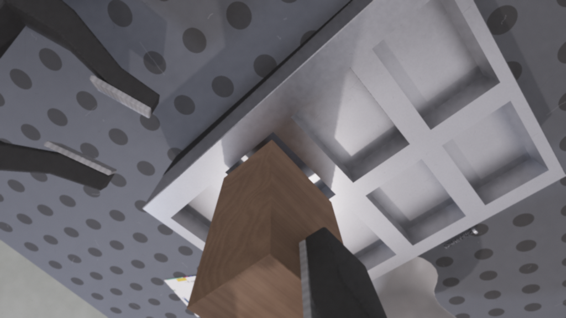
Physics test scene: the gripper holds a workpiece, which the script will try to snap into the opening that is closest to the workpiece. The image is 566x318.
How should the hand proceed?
Shift the workpiece 1.2 mm to the right. Then guide it straight in.
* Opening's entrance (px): (281, 183)
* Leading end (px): (279, 190)
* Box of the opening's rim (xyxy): [224, 131, 336, 226]
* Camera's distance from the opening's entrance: 15.8 cm
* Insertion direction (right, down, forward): [0.00, -0.49, 0.87]
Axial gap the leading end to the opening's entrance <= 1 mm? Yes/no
No
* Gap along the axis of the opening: 5.3 mm
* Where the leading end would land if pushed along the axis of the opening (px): (279, 184)
